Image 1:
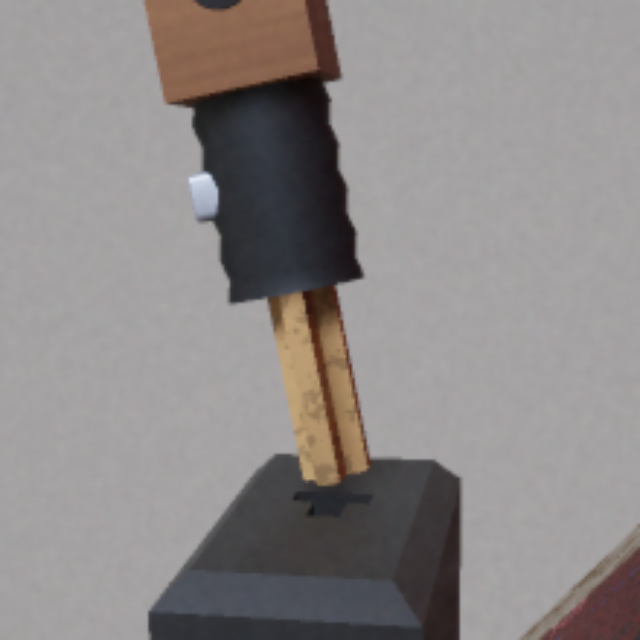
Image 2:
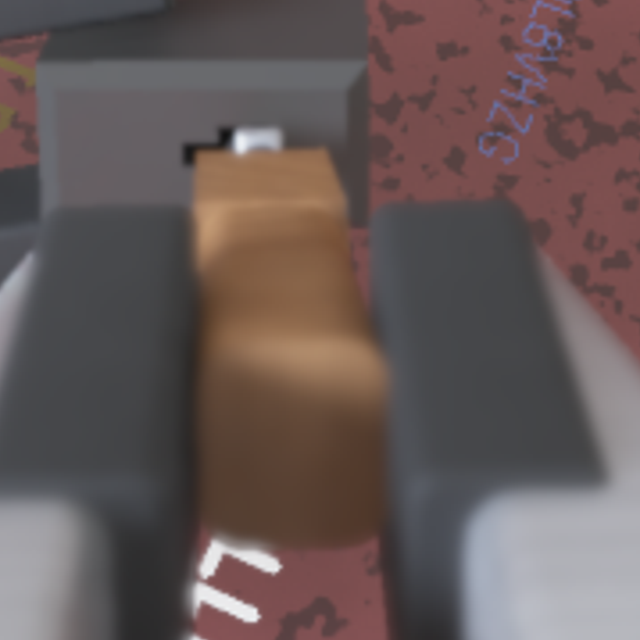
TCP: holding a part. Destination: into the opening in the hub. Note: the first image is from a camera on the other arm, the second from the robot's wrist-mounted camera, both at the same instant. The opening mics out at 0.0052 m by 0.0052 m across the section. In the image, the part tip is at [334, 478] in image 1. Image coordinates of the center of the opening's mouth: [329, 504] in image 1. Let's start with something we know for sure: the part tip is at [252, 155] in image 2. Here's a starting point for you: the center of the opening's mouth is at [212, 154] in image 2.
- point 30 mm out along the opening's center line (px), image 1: [327, 36]
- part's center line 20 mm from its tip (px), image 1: [276, 187]
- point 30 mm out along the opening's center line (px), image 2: [181, 316]
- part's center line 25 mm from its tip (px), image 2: [261, 216]
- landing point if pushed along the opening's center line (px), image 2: [252, 152]
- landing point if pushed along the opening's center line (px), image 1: [334, 489]
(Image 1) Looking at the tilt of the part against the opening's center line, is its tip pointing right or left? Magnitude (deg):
11° right
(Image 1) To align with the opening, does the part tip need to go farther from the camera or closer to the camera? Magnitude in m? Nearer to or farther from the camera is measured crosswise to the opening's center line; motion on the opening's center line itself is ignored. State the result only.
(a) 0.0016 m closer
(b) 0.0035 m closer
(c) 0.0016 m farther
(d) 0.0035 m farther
b
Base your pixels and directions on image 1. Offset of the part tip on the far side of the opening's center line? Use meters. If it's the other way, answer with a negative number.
+0.0035
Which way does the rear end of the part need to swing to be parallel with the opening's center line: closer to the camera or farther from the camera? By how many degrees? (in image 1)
6° closer
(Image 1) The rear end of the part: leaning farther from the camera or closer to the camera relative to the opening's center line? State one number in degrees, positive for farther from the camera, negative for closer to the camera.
+6
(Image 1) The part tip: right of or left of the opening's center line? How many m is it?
0.0004 m right
